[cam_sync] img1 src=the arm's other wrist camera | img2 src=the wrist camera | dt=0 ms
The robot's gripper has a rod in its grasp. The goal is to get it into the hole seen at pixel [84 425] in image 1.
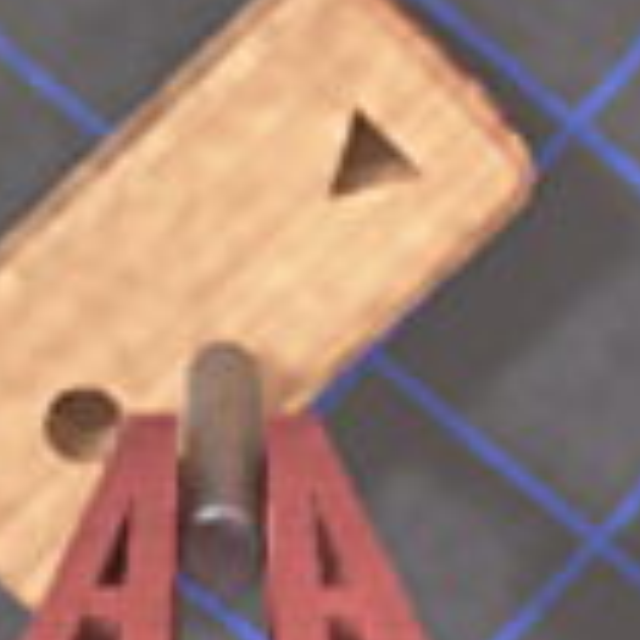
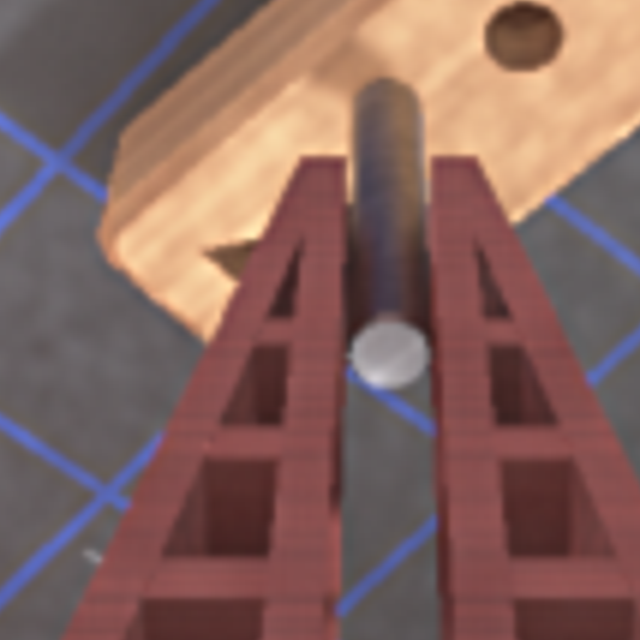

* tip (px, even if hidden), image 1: (223, 373)
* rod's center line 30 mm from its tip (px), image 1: (222, 531)
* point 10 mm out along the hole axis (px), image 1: (76, 472)
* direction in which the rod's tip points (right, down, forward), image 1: [0.02, -0.17, 0.99]
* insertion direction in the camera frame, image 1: [0.02, -0.16, 0.99]
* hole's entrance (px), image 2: (523, 36)
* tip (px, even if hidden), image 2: (386, 107)
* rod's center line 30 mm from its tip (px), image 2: (389, 324)
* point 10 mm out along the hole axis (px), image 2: (531, 97)
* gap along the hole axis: 0.2 cm
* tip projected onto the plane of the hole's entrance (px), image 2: (386, 92)
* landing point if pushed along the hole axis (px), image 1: (223, 363)
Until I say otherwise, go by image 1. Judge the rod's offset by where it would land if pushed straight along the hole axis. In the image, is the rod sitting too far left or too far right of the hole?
Right
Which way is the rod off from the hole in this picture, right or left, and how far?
Right, 11 mm
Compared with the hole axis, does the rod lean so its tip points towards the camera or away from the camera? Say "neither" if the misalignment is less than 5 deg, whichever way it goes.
neither
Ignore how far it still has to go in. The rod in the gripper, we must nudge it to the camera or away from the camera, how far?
Away from the camera, 6 mm.
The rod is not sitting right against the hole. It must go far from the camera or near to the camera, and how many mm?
Far from the camera, by 6 mm.
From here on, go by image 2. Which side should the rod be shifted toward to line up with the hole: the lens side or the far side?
the lens side
